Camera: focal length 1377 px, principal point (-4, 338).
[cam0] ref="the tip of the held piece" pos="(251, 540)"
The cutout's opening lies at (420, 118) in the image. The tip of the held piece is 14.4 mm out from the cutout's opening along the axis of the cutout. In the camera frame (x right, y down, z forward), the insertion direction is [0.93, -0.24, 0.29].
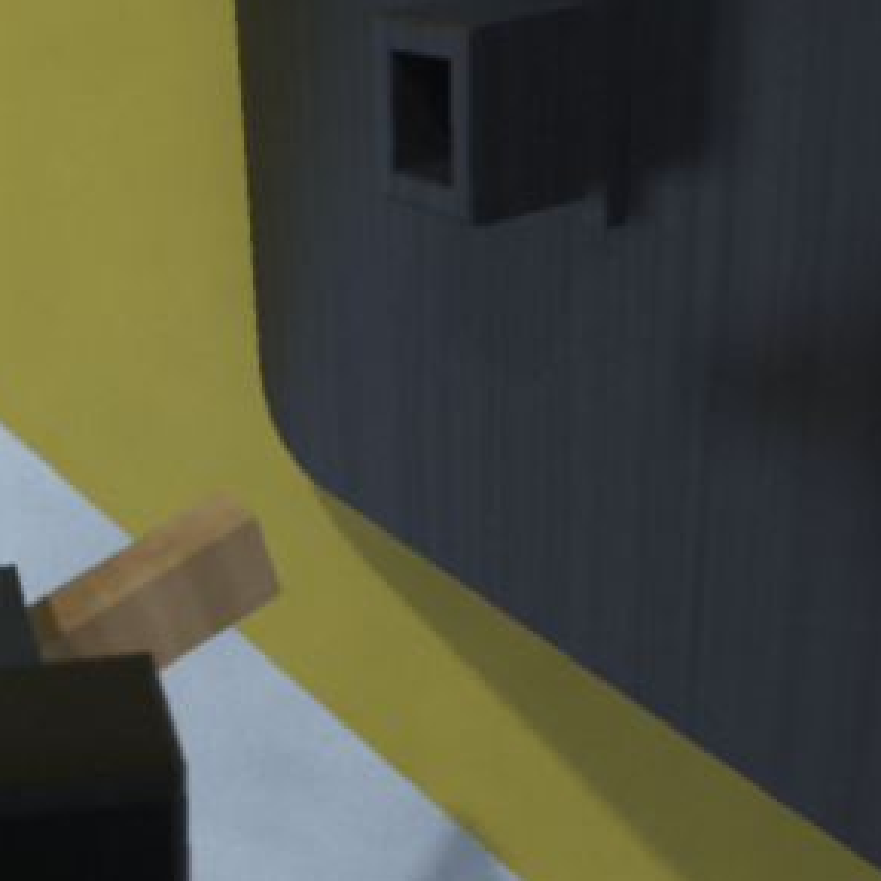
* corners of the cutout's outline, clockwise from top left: (390, 51), (448, 61), (450, 187), (394, 170)
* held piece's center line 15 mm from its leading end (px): (101, 633)
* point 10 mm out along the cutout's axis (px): (306, 145)
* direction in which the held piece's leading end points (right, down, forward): [0.85, -0.47, 0.22]
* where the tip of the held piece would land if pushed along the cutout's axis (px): (395, 493)
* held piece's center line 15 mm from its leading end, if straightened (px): (89, 593)
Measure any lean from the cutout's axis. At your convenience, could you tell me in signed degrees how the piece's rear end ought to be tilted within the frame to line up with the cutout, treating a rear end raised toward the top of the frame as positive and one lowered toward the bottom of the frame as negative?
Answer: +14°
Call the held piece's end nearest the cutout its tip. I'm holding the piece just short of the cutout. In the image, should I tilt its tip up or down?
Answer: Down
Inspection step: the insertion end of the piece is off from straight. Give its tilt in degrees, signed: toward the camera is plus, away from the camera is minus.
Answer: 5°
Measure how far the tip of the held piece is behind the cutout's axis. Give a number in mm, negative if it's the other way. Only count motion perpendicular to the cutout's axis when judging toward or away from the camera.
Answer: 19.1
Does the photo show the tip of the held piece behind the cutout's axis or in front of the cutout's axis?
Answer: behind
